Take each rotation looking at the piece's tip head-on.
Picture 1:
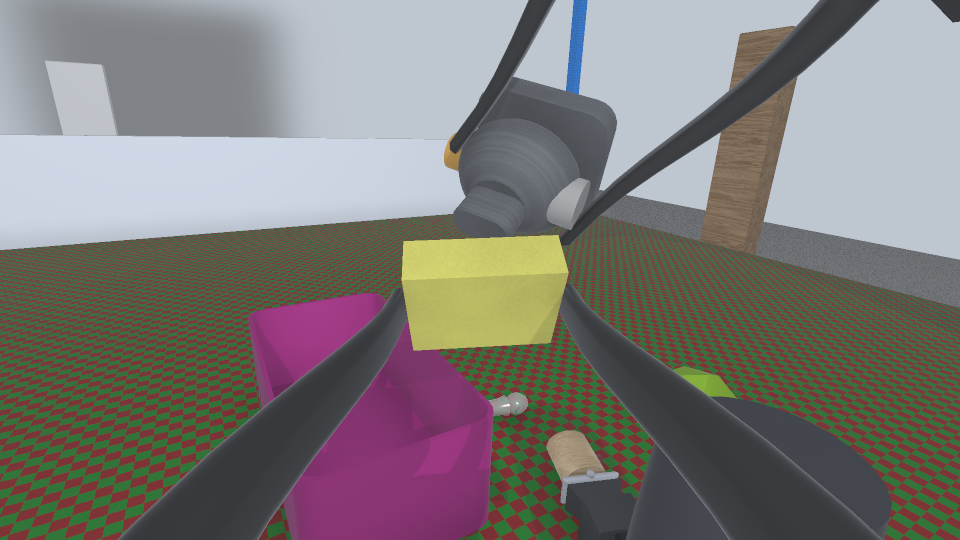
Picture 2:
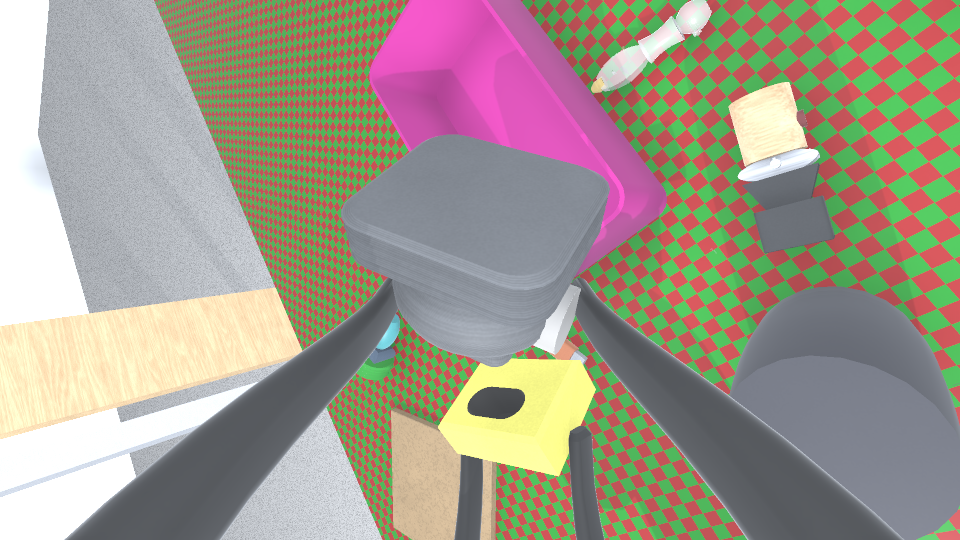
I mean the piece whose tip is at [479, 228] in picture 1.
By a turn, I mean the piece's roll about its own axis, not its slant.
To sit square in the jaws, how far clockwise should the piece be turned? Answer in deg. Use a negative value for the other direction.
28
